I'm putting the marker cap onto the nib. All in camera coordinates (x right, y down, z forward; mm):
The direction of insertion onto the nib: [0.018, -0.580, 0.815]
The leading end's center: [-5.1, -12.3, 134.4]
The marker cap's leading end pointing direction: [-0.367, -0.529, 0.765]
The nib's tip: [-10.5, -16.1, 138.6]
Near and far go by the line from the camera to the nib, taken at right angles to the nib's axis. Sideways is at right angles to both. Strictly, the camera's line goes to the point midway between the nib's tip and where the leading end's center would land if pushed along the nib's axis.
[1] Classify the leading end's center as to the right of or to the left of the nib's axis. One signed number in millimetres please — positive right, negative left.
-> 5.5

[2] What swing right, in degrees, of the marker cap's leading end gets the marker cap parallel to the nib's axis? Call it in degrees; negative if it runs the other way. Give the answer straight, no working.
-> 22.2

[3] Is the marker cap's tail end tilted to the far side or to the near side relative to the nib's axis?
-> near side
